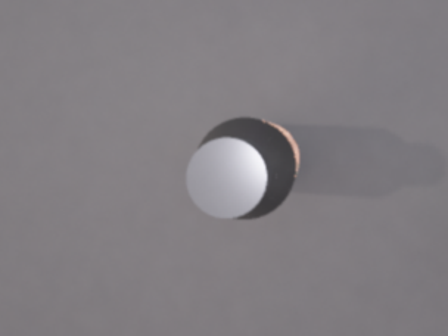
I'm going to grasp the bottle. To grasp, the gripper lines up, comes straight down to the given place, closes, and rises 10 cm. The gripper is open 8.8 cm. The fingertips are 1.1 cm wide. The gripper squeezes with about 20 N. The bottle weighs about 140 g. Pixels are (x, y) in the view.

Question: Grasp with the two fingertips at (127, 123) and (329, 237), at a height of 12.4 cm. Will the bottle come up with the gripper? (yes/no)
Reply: yes
